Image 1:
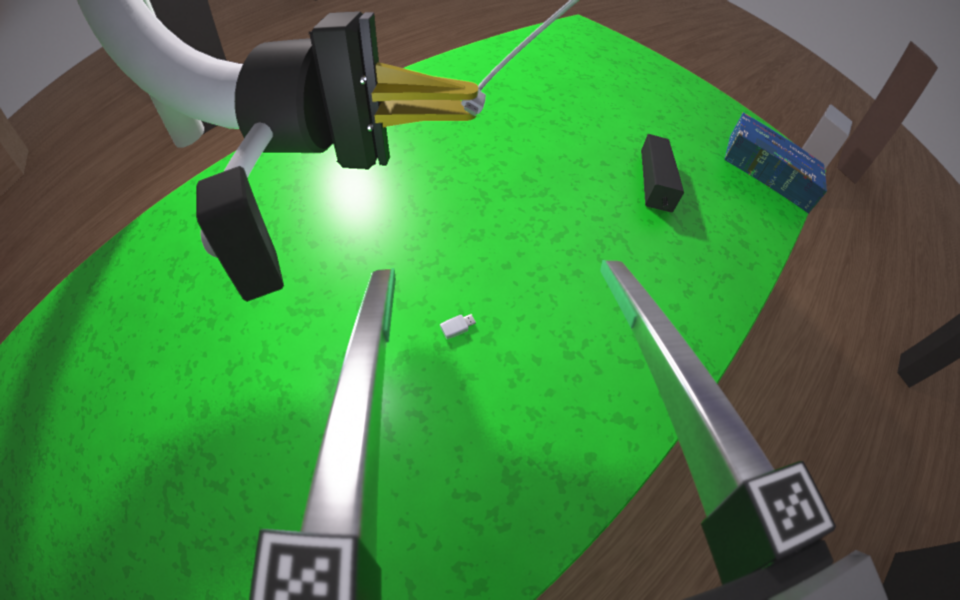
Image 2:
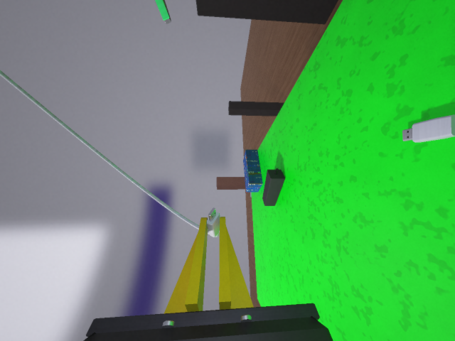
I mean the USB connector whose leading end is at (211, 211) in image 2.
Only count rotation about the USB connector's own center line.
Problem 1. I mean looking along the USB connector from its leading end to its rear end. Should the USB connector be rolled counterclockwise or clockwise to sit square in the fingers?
counterclockwise

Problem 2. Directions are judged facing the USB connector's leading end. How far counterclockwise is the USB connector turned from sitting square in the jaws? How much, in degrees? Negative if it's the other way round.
-29

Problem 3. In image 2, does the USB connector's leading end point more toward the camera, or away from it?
toward

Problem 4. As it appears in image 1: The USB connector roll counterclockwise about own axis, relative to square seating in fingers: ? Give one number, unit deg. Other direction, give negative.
-29
